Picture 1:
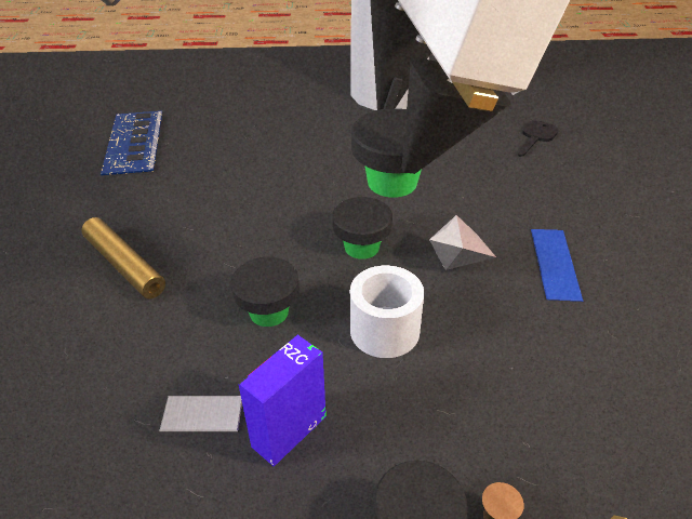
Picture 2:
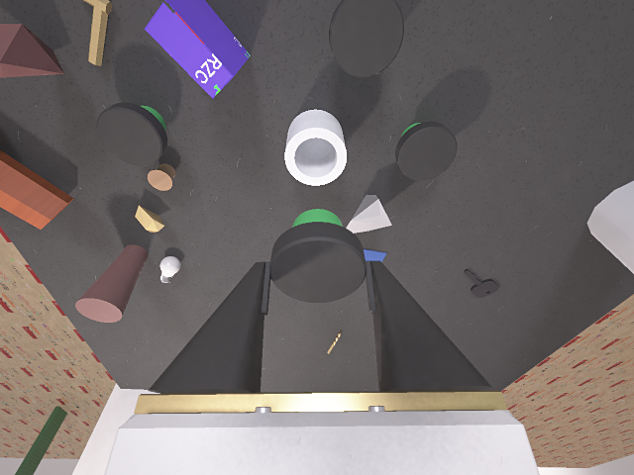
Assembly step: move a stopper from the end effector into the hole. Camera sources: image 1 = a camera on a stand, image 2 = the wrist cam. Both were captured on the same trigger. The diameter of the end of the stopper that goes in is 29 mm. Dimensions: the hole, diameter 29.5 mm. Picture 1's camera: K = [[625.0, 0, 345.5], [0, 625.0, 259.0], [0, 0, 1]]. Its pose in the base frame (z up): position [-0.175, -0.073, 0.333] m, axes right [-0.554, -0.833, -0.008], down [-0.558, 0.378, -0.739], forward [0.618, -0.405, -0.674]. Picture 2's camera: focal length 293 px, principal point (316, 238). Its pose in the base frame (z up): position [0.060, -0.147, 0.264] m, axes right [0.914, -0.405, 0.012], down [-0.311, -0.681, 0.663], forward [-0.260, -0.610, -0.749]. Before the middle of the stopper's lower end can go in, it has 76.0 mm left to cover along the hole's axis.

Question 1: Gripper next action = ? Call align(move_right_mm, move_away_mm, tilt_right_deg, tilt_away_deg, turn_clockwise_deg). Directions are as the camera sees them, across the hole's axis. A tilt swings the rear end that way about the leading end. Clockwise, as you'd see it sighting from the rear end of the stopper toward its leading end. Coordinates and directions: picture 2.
align(0.0, 0.1, 0, 0, 0)
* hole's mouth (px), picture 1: (386, 290)
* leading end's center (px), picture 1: (392, 182)
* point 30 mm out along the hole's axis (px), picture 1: (388, 251)
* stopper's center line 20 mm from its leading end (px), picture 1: (394, 148)
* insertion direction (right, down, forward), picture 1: [0.01, 0.74, 0.67]
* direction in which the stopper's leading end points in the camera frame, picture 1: [0.01, 0.73, 0.68]
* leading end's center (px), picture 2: (317, 228)
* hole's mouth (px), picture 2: (315, 158)
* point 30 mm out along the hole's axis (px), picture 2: (316, 181)
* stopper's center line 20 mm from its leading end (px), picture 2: (317, 257)
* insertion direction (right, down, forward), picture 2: [-0.01, -0.66, 0.75]
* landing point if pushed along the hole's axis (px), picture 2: (315, 158)
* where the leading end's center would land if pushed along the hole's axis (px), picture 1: (386, 290)
